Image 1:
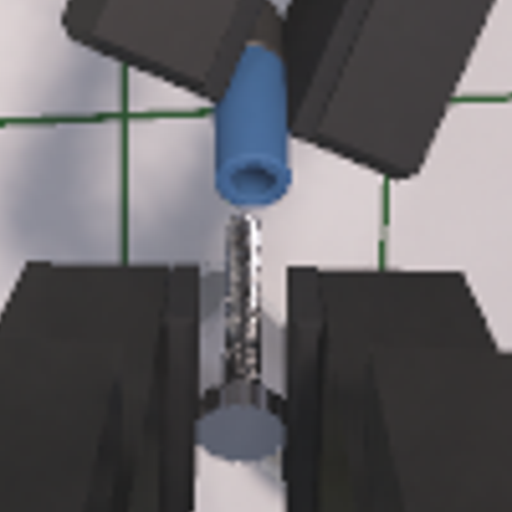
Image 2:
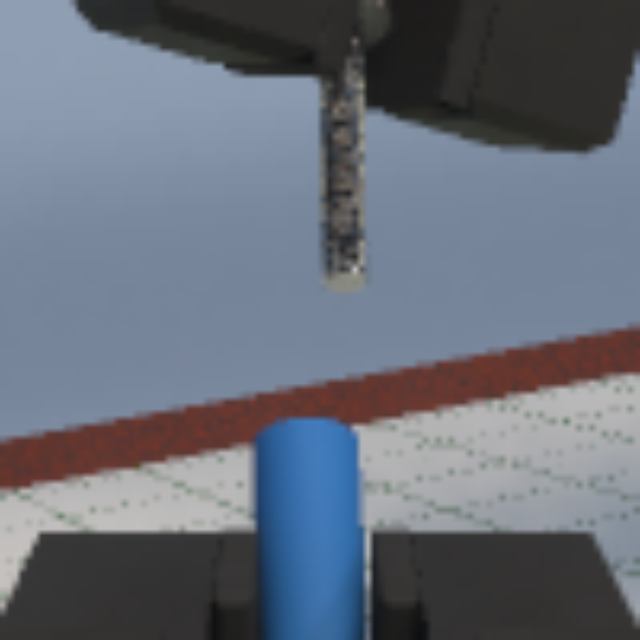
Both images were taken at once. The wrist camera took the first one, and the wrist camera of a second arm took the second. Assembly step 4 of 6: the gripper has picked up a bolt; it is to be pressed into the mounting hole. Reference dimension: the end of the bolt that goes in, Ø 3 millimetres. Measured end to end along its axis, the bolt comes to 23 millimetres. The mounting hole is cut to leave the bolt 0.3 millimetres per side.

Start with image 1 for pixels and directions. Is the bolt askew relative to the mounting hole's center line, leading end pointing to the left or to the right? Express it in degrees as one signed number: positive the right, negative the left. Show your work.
Leading end at (244, 224)
20 mm back along its center line: (241, 407)
If it were straight, that would be at (251, 406)
The difference has a component of 10.0 px to the left
At about 12.94 px/mm, that's 10.0 / 12.94 = 0.8 mm
Its back end leans asin(0.8 / 20) = 2° that way, so its leading end points to the right
Answer: 2
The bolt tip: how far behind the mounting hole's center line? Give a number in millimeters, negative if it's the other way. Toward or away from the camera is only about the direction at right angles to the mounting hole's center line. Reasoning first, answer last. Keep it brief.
Image 1: leading end at (244, 224), mounting hole at (253, 184)
Image 2: leading end at (344, 283), mounting hole at (304, 437)
Let g be the gap along the axis, d the offset away from image 1's camera, and s the offset to the right in image 1
s ≈ -0.9 mm
In image 1 it looks 3.4 mm out along the axis: 0.69 g + 0.73 d = 3.4
In image 2 it looks 9.9 mm out along the axis: 0.91 g - 0.36 d + 0.22 s = 9.9
Solving: g = 9.4 mm, d = -4.2 mm
Answer: -4.2
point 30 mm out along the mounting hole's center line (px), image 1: (264, 446)
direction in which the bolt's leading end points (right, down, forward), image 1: [0.03, -0.74, 0.67]
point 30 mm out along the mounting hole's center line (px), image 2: (287, 45)
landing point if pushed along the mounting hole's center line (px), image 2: (351, 414)
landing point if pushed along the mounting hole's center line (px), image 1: (241, 149)
